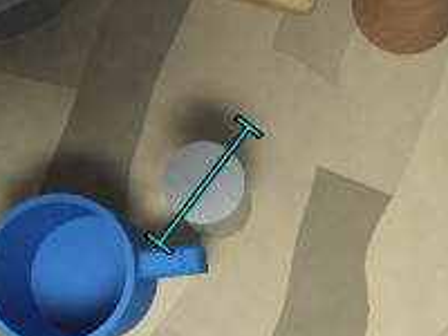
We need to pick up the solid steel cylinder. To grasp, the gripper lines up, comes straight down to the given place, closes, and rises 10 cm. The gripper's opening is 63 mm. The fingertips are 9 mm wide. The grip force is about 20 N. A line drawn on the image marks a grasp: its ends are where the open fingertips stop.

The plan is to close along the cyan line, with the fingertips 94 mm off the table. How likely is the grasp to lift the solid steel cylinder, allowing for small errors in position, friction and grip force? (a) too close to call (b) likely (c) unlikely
b
